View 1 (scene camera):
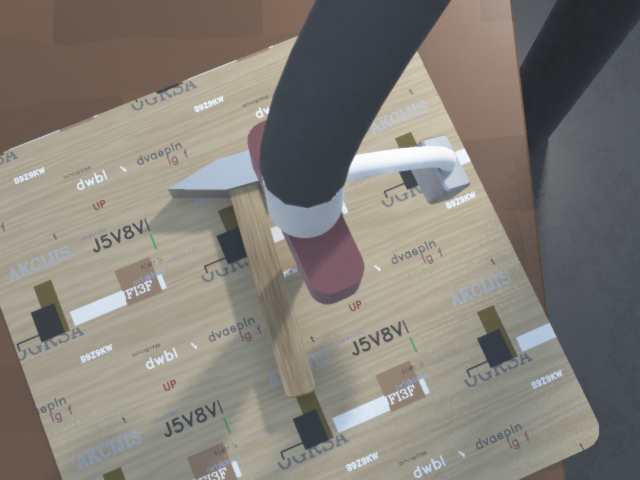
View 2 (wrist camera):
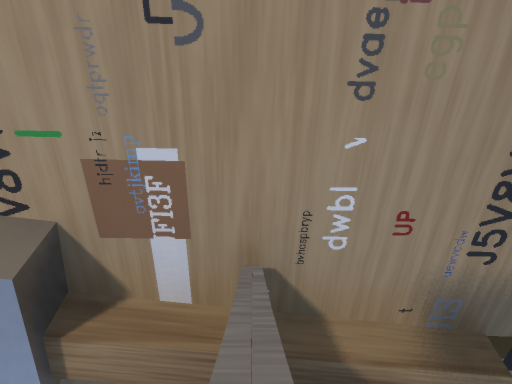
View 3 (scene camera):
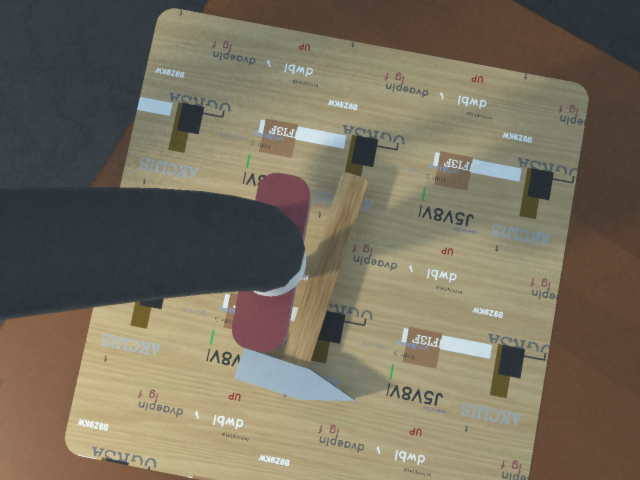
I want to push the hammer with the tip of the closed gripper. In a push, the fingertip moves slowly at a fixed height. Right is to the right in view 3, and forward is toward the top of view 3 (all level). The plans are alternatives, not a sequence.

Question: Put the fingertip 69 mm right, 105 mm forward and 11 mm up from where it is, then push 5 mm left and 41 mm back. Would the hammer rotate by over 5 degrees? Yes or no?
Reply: No

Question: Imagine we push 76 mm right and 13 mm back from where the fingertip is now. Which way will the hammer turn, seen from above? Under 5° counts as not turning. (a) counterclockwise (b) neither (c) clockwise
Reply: c

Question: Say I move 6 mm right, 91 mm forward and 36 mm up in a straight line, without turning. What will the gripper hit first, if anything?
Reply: Nothing

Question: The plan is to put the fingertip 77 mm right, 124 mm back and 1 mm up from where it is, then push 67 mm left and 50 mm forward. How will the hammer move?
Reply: It slides, and turns counterclockwise by about 20° (seen from above).

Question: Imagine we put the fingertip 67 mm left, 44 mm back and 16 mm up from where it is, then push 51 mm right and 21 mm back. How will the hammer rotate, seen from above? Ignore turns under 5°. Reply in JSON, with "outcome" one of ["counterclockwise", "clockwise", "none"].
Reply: {"outcome": "none"}
